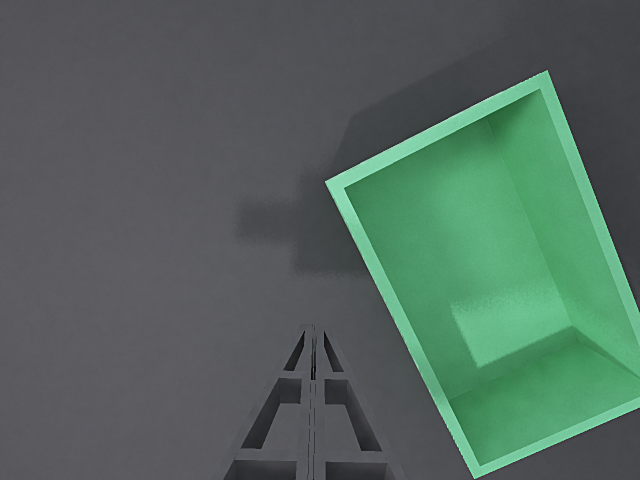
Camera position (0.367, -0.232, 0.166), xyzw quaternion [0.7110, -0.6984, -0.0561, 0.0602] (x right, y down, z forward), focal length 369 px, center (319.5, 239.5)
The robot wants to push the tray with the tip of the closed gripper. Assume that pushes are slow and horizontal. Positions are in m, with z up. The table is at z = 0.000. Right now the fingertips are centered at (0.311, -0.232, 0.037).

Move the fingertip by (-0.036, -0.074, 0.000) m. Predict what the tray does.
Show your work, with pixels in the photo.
The push goes from (314, 330) to (503, 420).
In the photo, it goes mostly right.
The center of mass is at (474, 273). Projected to the push's height, it's at (498, 288).
The push's line passes below the center of mass.
Pushing right, below the center of mass, turns it counterclockwise.
Answer: It slides, and turns counterclockwise by about 20° (seen from above).

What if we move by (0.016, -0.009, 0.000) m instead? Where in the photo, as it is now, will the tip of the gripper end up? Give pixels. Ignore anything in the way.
(339, 289)

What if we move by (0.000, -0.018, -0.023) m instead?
(356, 309)
